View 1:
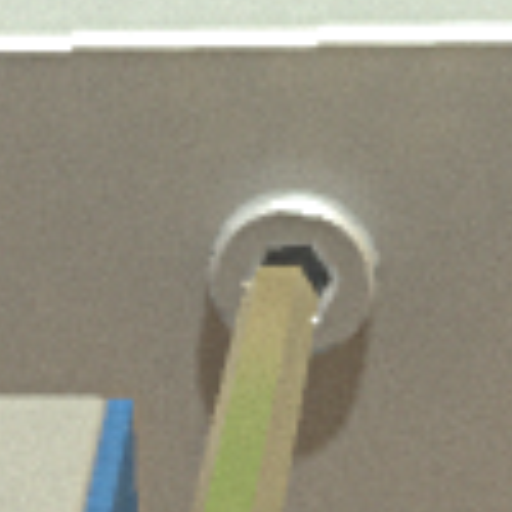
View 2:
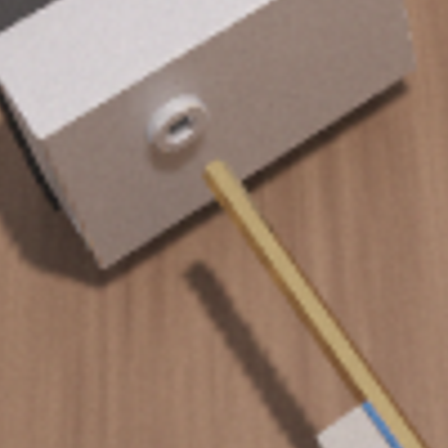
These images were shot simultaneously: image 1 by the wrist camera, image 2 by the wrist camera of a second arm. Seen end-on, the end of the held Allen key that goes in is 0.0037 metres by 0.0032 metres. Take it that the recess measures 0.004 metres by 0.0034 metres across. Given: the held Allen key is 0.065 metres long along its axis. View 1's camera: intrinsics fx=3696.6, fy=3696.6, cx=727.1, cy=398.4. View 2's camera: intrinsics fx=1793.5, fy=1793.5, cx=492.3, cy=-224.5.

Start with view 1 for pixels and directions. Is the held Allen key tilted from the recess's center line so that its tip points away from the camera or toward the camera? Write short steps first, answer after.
Tip at (280, 296)
20 mm back along its center line: (251, 439)
If it were straight, that would be at (257, 453)
The difference has a component of 12.9 px toward the camera
At about 21.62 px/mm, that's 12.9 / 21.62 = 0.6 mm
Its tail end leans asin(0.6 / 20) = 2° that way, so its tip points away from the camera
=> Away
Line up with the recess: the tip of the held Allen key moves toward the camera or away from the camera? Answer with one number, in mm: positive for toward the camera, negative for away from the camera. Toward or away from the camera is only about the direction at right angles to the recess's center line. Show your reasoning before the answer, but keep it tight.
View 1: tip at (280, 296), recess at (292, 281)
View 2: tip at (213, 168), recess at (181, 129)
Let g be the gap along the axis, d the offset away from view 1's camera, and s the offset to the right in view 1
s ≈ -0.4 mm
In view 1 it looks 0.8 mm out along the axis: 0.33 g + 0.94 d = 0.8
In view 2 it looks 6.5 mm out along the axis: 0.83 g + 0.53 d + 0.18 s = 6.5
Solving: g = 9.5 mm, d = -2.5 mm
=> -2.5
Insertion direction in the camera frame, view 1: [-0.06, -0.36, 0.93]
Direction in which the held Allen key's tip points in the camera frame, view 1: [-0.05, -0.33, 0.94]
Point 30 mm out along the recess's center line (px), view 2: (298, 293)
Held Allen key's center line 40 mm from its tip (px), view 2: (377, 403)
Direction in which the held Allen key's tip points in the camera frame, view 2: [-0.57, -0.54, 0.61]
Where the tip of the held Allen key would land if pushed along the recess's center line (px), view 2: (177, 118)
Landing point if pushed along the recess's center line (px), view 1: (290, 233)
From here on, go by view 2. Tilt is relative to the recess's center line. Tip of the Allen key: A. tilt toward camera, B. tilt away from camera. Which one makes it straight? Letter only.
A
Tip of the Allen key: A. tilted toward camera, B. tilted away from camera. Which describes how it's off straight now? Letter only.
B
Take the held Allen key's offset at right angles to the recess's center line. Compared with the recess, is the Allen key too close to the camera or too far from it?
Too close
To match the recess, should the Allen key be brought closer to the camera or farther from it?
Farther
